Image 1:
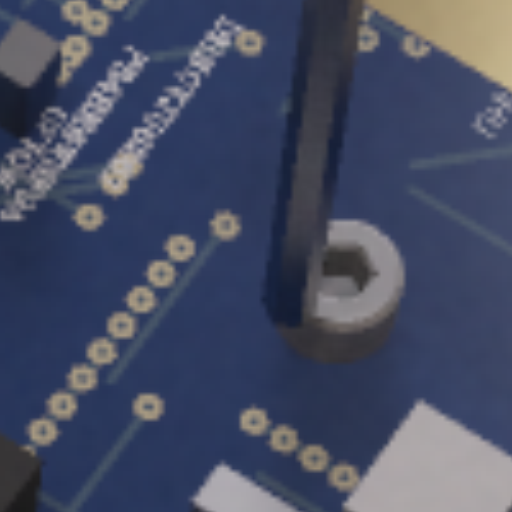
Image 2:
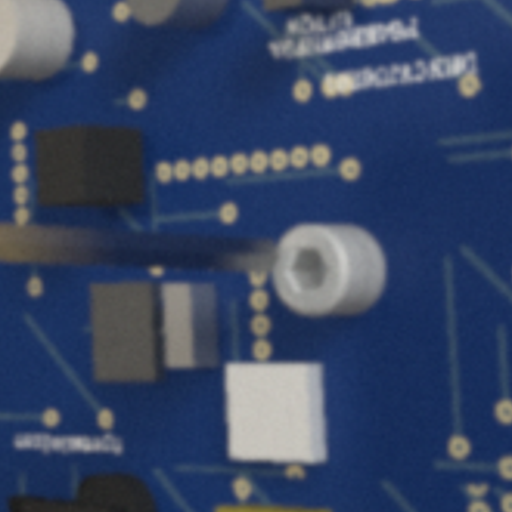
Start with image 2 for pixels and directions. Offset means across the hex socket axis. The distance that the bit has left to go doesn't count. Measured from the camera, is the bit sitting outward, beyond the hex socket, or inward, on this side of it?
Outward

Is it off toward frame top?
Yes

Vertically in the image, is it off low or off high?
High

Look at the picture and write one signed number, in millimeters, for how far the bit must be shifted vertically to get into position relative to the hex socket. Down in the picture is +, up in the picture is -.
+1.0 mm
